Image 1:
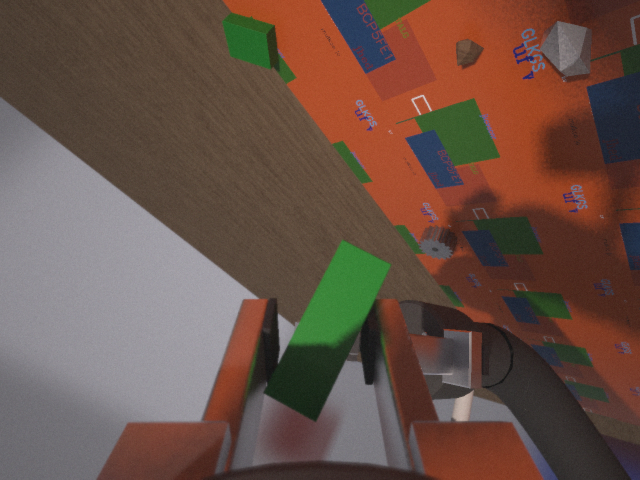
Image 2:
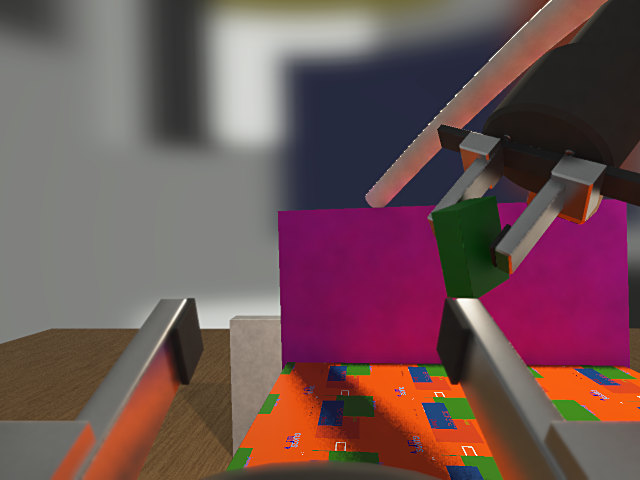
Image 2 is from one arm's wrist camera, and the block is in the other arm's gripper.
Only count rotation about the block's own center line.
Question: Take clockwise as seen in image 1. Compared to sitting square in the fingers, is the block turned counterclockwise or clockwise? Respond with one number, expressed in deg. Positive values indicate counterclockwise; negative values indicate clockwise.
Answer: -27
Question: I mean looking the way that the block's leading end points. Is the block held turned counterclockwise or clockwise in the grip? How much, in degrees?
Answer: Clockwise, 27°
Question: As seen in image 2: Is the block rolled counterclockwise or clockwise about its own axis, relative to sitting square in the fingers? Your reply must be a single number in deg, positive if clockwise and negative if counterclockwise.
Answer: -27
